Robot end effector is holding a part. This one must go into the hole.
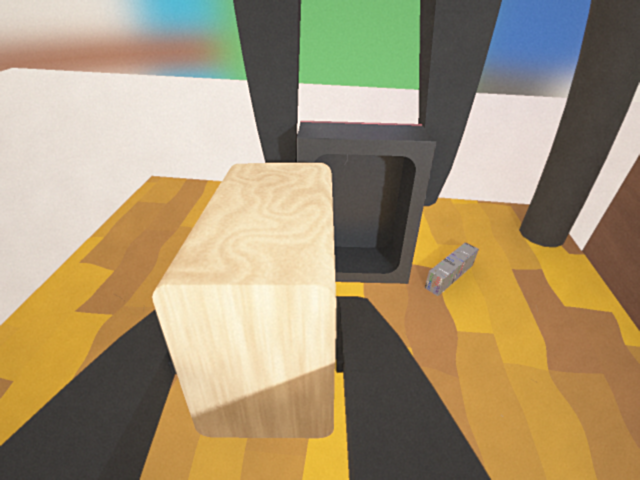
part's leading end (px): (283, 228)
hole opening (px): (359, 219)
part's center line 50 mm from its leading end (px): (266, 315)
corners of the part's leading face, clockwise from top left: (227, 163), (331, 162), (330, 281), (244, 281)
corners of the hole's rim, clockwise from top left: (312, 153), (418, 156), (397, 274), (310, 271)
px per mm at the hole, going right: 2.2
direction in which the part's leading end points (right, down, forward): [0.01, -0.53, 0.85]
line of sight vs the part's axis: 31°
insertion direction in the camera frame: [0.01, -0.53, 0.85]
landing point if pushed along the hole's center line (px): (287, 209)
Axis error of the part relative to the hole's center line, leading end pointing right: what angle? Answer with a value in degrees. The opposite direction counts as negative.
0
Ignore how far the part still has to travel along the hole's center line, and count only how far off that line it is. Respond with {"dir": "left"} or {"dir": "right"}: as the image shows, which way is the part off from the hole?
{"dir": "left"}
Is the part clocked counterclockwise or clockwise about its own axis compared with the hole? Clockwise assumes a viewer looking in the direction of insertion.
counterclockwise
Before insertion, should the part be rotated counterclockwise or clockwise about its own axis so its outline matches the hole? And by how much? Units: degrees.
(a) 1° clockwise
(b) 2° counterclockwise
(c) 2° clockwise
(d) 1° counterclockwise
c
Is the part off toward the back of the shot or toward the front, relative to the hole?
Toward the front
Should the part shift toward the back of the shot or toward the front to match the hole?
Toward the back
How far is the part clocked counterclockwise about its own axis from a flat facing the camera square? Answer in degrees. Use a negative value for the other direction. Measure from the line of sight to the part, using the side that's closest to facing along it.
13
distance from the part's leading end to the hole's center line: 32.4 mm
